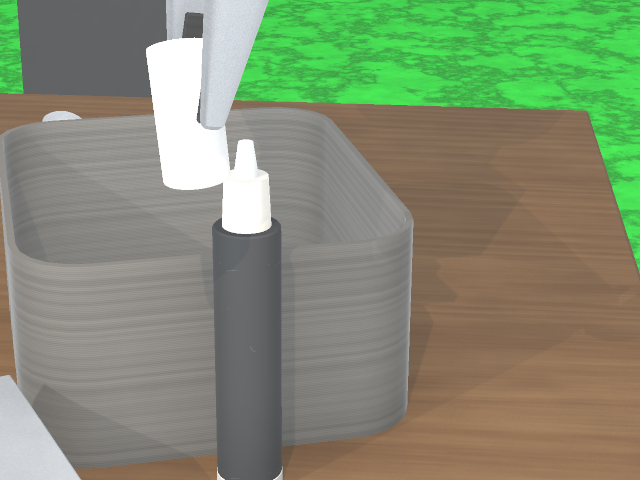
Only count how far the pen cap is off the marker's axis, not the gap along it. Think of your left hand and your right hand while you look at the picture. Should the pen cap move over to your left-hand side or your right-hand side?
It should move over to the right-hand side.
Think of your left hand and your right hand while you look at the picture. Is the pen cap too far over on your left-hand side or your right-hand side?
It's too far over on the left-hand side.
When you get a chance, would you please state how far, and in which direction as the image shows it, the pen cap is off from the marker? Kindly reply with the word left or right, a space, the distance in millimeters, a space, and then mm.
left 14 mm
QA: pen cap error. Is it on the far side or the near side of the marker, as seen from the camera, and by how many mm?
Near side, 36 mm
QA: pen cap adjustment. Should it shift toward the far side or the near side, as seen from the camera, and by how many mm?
Far side, 36 mm
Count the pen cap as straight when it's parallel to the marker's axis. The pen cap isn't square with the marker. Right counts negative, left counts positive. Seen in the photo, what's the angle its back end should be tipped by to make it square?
-5°
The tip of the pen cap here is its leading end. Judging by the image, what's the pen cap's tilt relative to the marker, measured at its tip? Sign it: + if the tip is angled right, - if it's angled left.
5°
